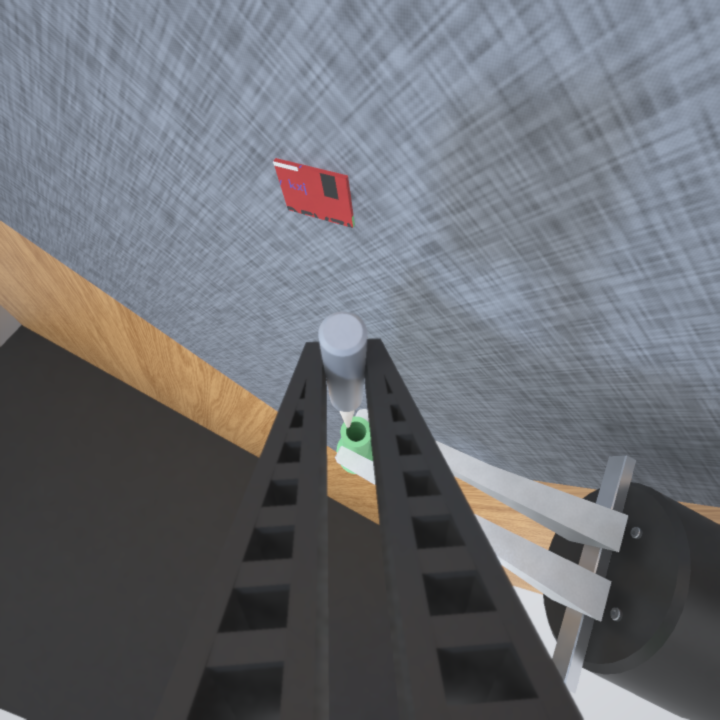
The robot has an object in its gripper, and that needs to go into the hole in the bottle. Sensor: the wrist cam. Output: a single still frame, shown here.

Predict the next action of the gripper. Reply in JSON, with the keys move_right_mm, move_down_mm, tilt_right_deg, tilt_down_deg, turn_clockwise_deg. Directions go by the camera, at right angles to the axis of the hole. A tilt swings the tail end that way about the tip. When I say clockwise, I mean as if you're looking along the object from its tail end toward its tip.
{"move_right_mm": 3.1, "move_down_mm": 1.0, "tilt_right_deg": 0, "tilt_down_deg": 1, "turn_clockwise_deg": 0}
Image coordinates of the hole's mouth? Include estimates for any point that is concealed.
[356, 431]
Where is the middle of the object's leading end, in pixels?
[348, 425]
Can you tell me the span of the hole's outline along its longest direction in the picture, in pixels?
20 px
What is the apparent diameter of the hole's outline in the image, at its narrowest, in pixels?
20 px
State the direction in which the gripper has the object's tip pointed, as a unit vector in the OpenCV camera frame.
[-0.02, 0.35, 0.94]
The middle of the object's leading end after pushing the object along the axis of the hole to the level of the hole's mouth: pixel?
[348, 428]
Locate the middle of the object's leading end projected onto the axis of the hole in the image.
[356, 428]
